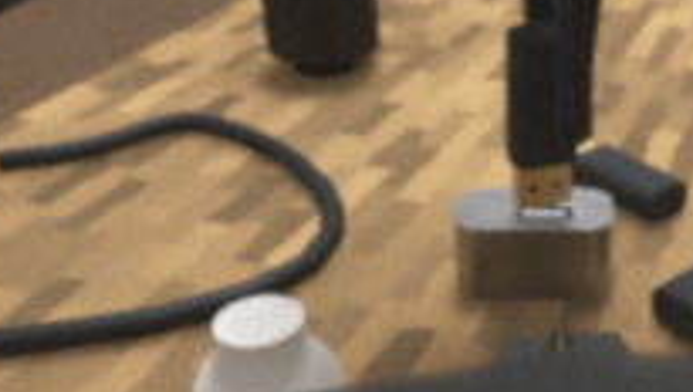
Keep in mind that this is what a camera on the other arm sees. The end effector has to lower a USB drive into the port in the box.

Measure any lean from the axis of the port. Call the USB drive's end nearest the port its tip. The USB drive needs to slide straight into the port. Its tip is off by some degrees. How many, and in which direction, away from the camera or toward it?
8.0 degrees, away from the camera.
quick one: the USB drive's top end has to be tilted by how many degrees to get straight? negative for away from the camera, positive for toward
-8.0°
